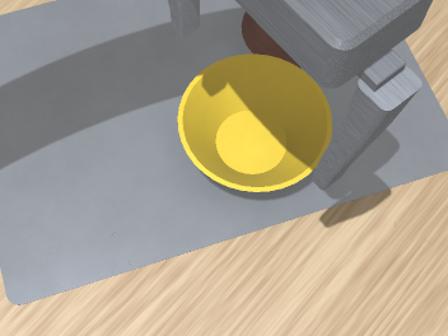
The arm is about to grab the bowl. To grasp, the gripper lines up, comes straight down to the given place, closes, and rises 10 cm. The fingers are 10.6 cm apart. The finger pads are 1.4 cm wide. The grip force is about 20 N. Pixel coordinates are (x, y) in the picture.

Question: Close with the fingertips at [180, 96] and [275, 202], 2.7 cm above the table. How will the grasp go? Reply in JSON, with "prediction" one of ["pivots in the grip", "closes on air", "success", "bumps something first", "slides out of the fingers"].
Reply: {"prediction": "success"}
